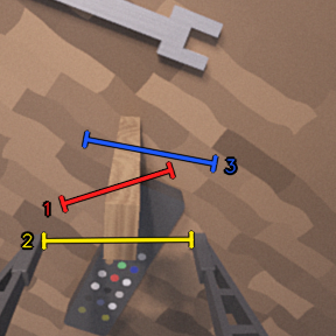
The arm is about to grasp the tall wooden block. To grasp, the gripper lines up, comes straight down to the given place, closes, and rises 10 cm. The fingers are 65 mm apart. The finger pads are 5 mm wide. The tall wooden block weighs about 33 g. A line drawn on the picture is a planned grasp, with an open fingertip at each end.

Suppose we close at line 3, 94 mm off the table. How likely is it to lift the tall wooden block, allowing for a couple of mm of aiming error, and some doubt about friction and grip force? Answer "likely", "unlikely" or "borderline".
unlikely
